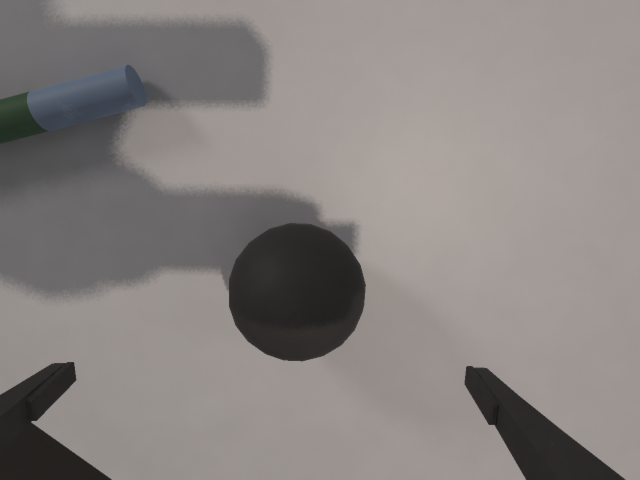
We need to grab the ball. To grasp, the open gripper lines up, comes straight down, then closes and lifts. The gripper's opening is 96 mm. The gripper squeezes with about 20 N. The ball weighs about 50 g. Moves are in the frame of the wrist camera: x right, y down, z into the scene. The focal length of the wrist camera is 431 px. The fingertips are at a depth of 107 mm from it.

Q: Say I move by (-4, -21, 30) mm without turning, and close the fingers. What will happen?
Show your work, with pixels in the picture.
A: Open fingertips: (115, 274) and (419, 278)
Their height above the table: 61 mm
Way in: clear.
Between the pads: nothing. They close 11 mm short of it.
Answer: The fingers miss it, and close on air.

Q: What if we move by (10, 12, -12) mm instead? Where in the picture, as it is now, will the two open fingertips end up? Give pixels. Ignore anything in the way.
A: (91, 441) and (526, 445)
